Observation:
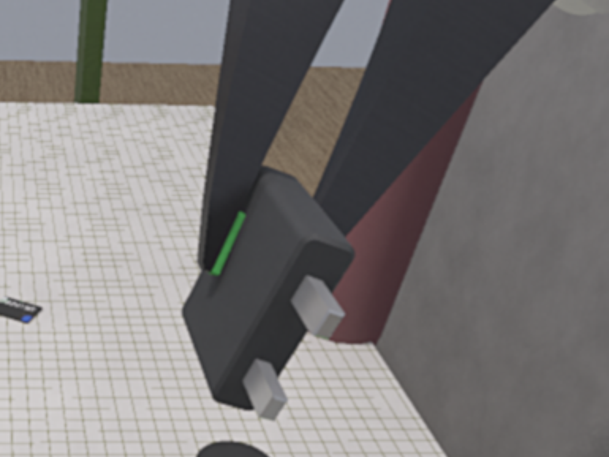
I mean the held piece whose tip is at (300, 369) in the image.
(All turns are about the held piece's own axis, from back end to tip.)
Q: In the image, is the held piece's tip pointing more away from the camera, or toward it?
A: Toward
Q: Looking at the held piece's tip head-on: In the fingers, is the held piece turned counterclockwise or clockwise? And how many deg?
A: 6 deg counterclockwise
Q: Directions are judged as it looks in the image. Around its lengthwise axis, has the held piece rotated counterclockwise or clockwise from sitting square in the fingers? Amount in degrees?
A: 6 deg counterclockwise
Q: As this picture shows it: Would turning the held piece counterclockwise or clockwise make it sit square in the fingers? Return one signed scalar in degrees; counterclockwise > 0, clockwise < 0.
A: -6
